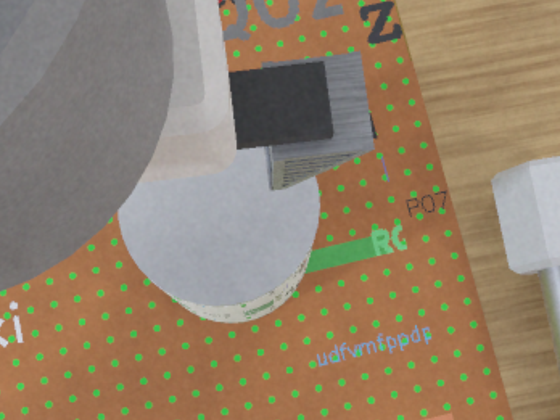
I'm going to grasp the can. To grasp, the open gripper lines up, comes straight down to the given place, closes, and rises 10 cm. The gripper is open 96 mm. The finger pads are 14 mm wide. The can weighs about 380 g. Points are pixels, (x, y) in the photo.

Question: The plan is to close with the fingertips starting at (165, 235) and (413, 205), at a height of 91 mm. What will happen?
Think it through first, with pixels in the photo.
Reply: Way in: a finger hits the can at (157, 209).
Answer: A finger hits the can on the way in.
